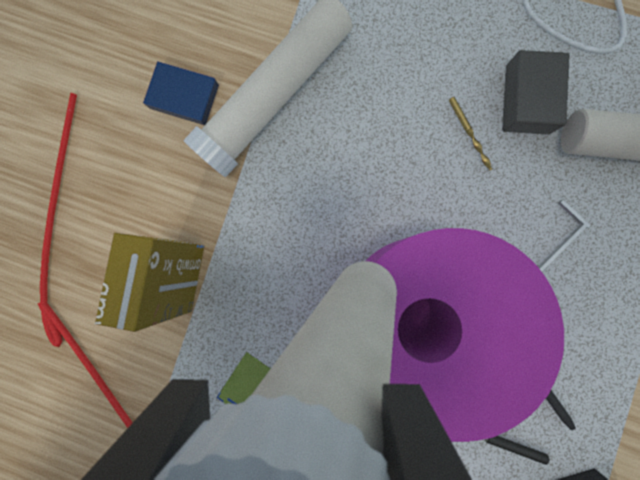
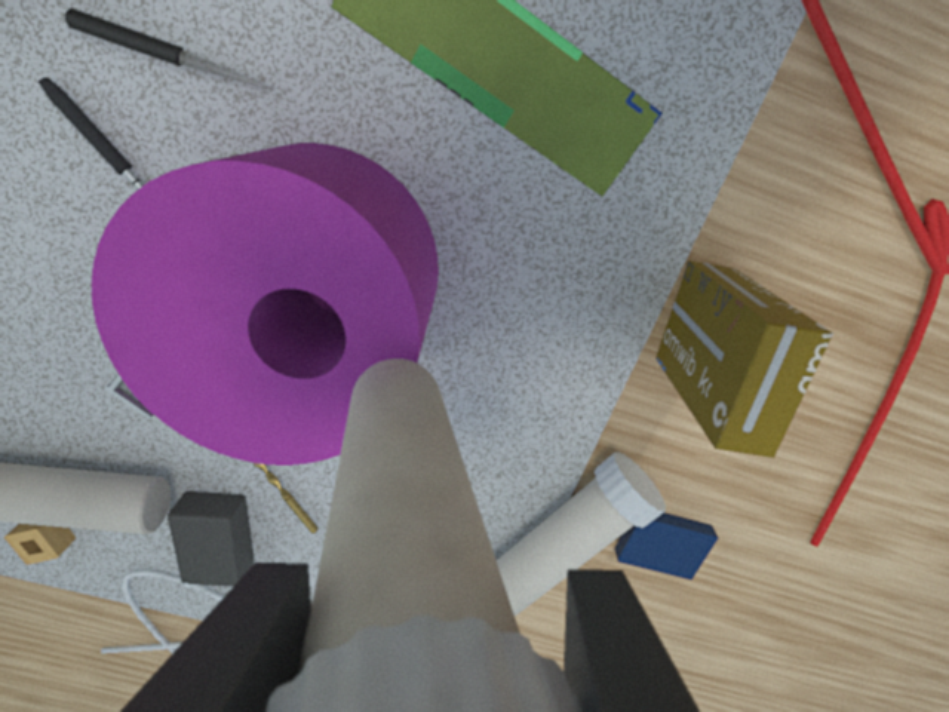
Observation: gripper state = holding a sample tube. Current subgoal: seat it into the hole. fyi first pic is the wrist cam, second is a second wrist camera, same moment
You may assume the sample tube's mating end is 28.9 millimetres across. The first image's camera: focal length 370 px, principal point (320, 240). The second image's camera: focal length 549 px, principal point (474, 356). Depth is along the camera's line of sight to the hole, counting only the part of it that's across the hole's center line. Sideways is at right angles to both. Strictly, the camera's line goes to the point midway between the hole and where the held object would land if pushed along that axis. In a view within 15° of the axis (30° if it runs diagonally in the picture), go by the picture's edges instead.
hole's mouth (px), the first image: (429, 330)
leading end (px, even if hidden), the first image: (366, 290)
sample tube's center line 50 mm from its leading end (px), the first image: (351, 328)
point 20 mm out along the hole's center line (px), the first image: (441, 338)
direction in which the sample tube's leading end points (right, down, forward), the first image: [0.22, -0.14, 0.97]
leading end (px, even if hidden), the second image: (396, 401)
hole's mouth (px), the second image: (297, 335)
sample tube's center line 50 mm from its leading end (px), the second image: (401, 466)
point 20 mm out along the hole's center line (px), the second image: (275, 361)
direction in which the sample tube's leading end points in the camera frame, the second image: [-0.16, -0.23, 0.96]
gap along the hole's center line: 7 mm
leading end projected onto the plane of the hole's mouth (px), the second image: (400, 390)
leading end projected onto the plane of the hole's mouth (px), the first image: (364, 289)
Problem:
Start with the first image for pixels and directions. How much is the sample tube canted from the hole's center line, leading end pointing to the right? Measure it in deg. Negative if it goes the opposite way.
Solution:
+10.3
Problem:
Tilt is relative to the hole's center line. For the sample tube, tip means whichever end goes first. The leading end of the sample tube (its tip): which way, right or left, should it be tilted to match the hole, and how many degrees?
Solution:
Left, 10.3°
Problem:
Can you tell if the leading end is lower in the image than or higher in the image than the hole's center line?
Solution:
higher
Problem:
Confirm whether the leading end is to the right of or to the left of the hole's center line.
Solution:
left
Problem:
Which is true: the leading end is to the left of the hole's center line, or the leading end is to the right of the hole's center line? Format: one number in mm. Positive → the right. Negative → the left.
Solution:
-32
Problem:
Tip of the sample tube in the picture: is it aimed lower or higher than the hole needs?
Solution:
higher
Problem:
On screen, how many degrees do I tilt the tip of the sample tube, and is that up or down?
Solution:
11.0°, down
